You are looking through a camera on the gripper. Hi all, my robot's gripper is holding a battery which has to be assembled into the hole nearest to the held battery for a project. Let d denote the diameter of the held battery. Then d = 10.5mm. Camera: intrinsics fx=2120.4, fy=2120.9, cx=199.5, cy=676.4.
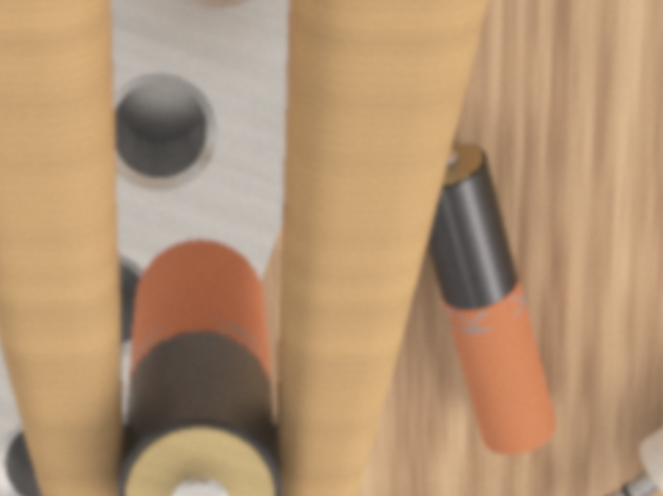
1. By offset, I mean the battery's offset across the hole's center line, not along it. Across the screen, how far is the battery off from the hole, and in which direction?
4.6 mm to the right
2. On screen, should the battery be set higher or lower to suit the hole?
lower
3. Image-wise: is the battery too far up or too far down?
Too far up
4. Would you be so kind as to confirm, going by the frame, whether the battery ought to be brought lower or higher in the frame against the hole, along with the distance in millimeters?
Lower, 1.8 mm
